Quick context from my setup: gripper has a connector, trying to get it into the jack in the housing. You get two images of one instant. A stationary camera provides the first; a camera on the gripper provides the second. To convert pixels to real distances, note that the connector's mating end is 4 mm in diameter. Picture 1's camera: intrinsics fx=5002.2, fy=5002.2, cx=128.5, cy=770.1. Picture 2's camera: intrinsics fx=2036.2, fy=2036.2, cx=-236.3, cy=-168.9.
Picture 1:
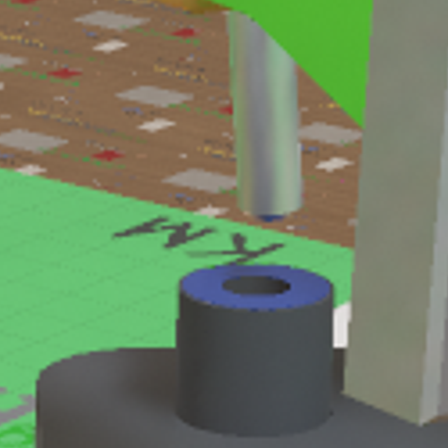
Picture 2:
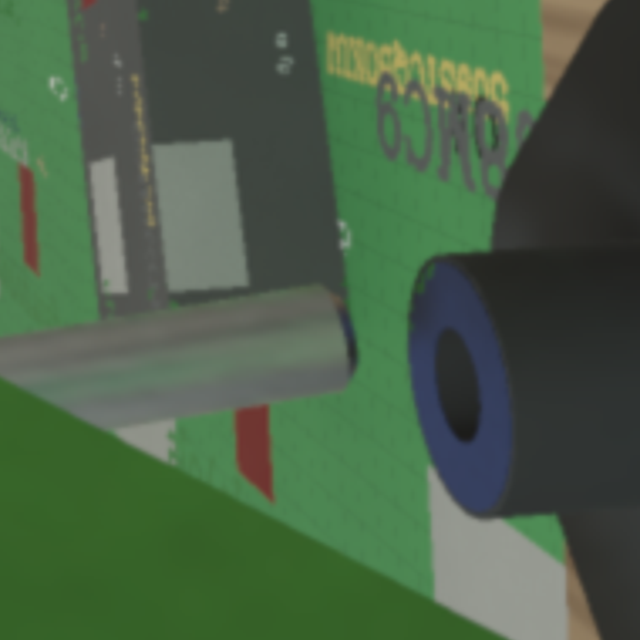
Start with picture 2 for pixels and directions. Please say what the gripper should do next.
Tilt the connector's rear end 5 degrees toward the top of the picture and 3 degrees to the near side, pivoting on its tip. Move the connector 0.002 m toward the bottom of the picture. Then push it straight in.
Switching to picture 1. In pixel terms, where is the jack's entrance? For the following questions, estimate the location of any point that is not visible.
(256, 286)
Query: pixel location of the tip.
(271, 213)
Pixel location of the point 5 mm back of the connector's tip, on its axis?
(267, 136)
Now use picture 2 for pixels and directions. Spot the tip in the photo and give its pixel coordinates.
(345, 335)
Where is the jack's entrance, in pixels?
(457, 384)
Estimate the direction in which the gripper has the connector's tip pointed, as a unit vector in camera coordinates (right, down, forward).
[0.99, -0.15, 0.04]
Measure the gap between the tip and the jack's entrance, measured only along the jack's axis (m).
0.004 m
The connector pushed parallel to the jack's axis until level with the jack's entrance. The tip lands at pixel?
(449, 327)
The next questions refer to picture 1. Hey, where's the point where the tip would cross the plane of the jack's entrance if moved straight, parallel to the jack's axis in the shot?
(269, 277)
